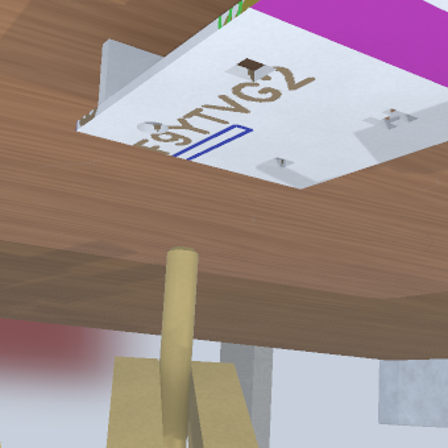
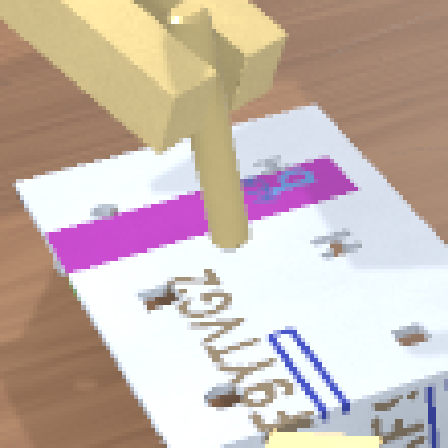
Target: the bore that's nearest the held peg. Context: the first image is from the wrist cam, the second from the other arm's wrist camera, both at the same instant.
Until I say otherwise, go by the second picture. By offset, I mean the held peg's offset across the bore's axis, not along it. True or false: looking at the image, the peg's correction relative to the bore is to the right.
False
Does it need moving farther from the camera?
No.
